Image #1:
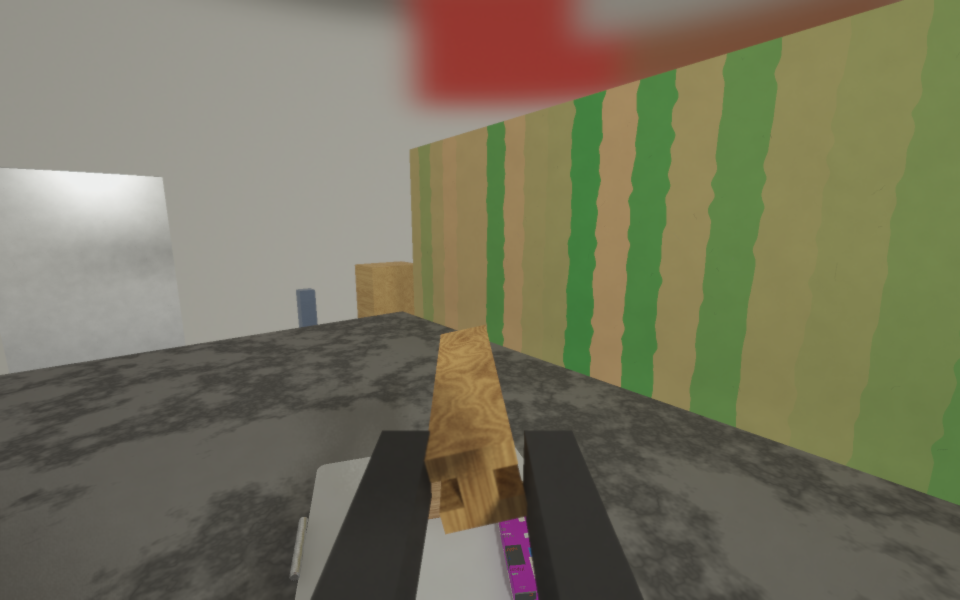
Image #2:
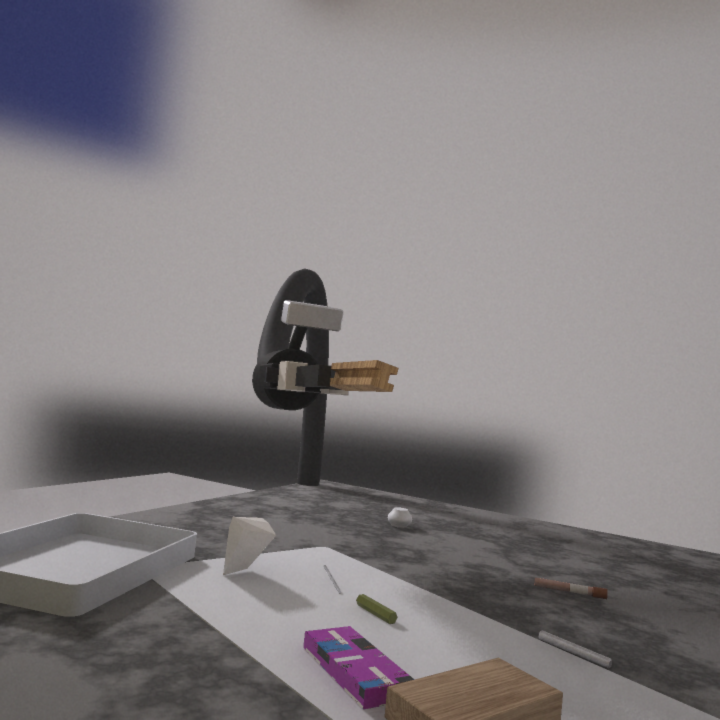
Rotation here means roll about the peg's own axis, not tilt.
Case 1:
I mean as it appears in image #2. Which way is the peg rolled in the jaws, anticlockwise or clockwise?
clockwise
